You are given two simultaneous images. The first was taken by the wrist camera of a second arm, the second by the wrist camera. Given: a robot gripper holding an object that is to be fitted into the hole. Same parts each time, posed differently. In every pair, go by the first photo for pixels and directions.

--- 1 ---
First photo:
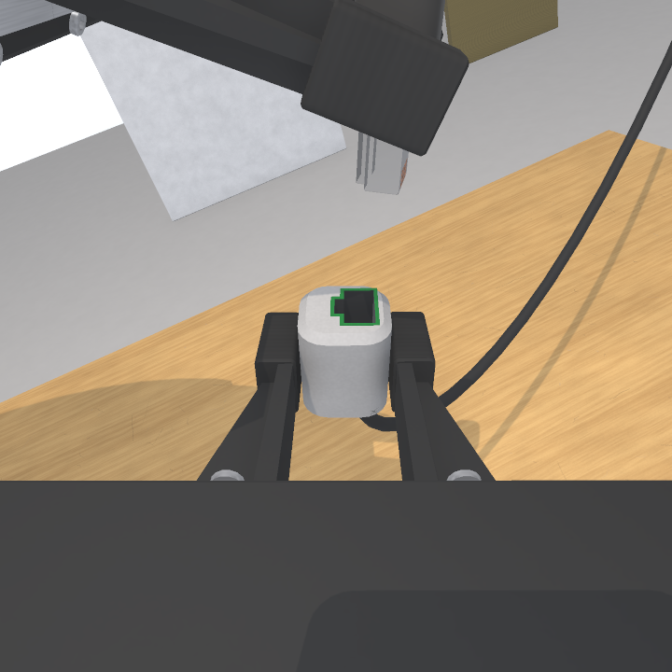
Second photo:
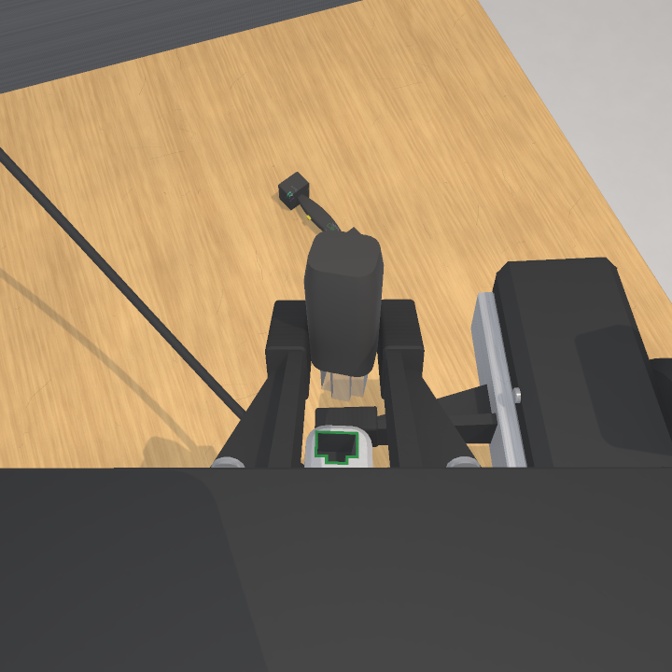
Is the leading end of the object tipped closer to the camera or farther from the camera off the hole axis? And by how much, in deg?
Closer, 5 deg
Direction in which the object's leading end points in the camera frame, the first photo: [-0.03, 0.80, 0.59]

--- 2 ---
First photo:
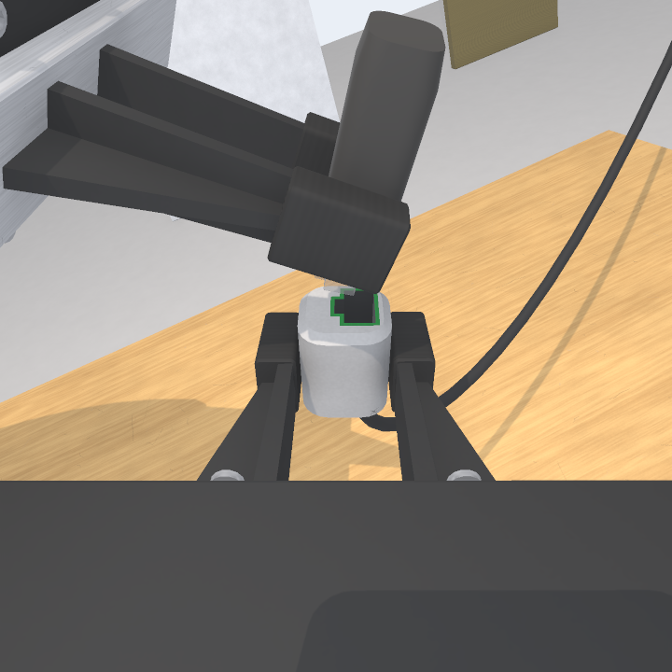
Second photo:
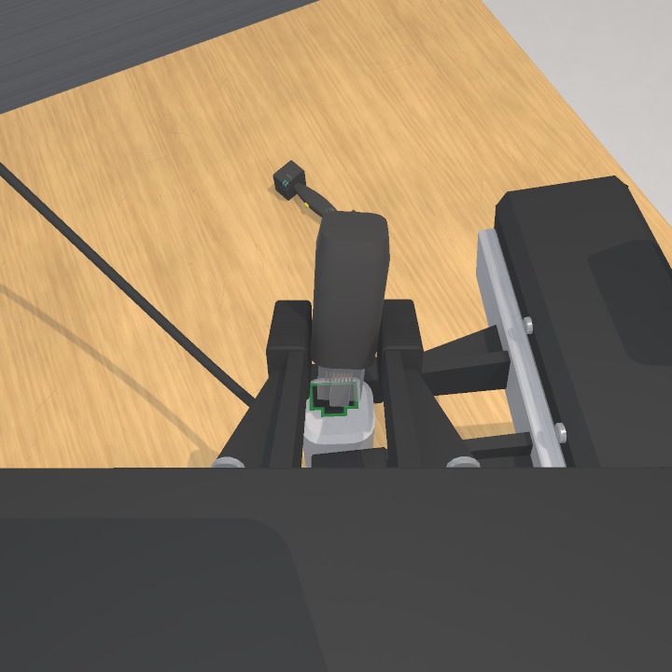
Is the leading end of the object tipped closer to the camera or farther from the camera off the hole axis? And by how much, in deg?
Farther, 5 deg
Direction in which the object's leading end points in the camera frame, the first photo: [-0.20, 0.68, 0.71]

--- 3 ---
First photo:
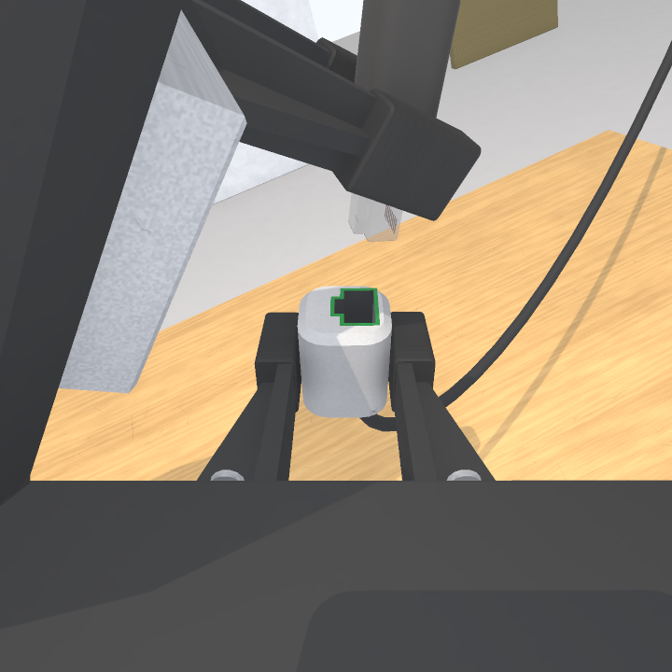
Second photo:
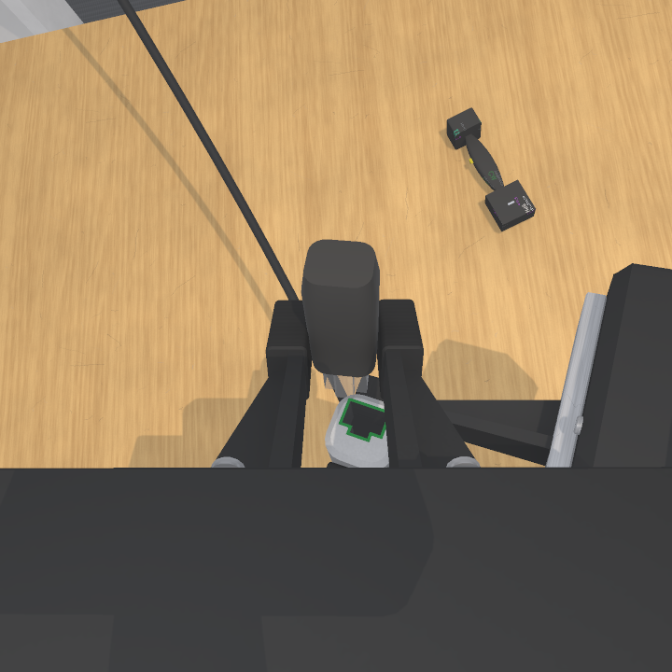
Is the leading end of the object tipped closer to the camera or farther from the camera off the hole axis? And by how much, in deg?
0 deg
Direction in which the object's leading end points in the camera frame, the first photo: [-0.09, 0.74, 0.66]
